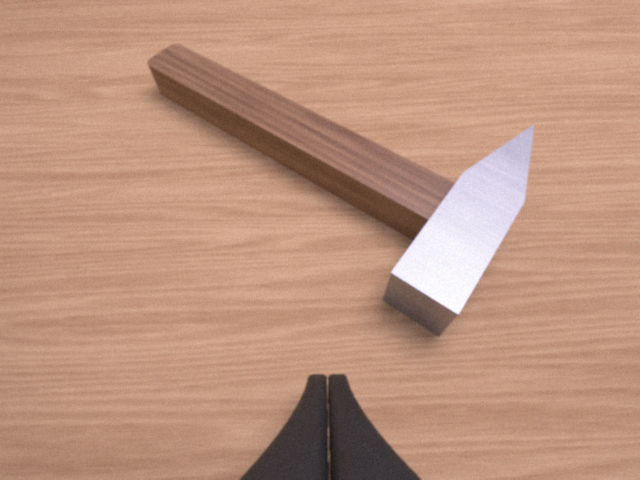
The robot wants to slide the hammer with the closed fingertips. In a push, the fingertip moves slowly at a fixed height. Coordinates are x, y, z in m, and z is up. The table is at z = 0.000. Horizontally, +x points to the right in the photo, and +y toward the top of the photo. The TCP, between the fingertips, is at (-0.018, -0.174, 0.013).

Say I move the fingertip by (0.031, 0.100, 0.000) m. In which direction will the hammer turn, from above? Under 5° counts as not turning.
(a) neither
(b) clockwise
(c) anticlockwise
b

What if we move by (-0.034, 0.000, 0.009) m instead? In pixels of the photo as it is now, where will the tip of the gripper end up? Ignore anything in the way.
(215, 374)

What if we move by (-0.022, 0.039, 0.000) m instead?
(267, 271)

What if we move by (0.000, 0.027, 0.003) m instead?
(326, 298)

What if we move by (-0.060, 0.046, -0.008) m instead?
(177, 265)
